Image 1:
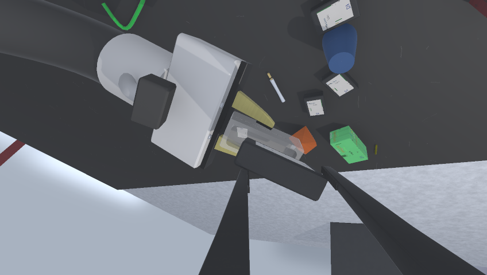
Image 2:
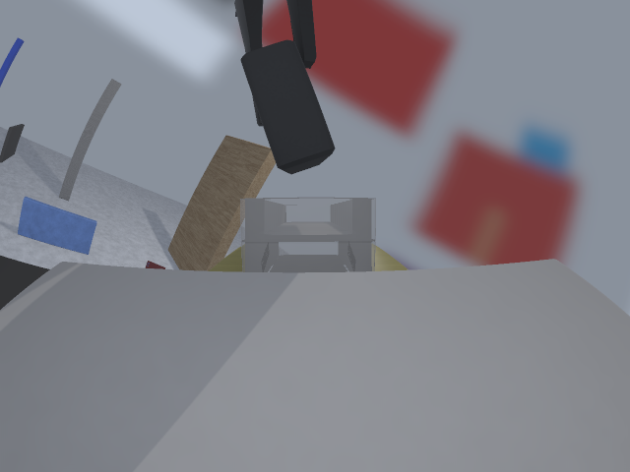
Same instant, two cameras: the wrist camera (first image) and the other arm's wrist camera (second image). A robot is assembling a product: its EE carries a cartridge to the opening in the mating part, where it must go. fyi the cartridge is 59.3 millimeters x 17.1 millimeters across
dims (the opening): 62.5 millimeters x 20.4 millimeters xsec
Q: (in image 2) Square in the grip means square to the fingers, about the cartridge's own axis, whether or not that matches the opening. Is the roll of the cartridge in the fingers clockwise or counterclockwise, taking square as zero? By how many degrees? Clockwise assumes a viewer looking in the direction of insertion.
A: clockwise, 26°

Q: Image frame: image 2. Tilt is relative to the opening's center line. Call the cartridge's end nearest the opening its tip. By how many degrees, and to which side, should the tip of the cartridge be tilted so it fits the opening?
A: 19° to the left

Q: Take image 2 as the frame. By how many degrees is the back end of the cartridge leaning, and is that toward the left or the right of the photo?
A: 19°, toward the left.

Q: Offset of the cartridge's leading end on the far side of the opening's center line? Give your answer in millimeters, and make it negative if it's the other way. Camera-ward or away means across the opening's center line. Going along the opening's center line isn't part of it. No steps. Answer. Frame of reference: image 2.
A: 12

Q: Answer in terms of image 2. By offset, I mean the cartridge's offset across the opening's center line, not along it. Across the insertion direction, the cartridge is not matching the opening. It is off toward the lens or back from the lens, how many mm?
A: Back from the lens, 12 mm.

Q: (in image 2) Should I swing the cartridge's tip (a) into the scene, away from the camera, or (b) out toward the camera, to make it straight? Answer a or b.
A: b

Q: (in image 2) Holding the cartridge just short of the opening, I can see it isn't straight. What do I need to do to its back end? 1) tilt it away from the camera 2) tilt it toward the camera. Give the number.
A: 1
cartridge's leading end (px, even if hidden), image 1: [274, 160]
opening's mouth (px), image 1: [261, 148]
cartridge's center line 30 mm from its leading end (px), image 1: [279, 168]
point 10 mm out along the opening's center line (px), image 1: [261, 153]
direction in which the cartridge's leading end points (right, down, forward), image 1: [0.04, -0.06, 1.00]
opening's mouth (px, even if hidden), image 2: [308, 202]
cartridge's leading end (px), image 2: [306, 166]
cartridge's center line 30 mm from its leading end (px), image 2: [281, 97]
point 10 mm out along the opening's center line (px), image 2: [308, 173]
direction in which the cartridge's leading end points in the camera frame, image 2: [0.32, 0.92, 0.23]
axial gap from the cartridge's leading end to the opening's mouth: 14 mm
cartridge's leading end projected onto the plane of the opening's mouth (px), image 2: [306, 203]
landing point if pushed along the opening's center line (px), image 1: [273, 152]
